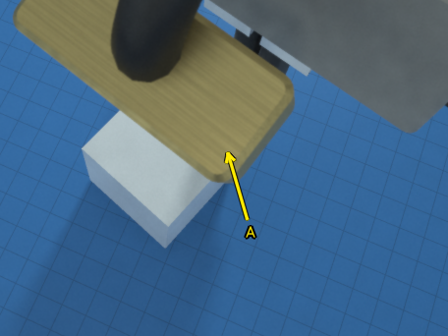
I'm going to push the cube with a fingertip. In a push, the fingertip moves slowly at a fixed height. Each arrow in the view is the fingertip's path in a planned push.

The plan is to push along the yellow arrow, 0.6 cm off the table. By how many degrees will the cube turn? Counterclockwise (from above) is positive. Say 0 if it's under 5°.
28
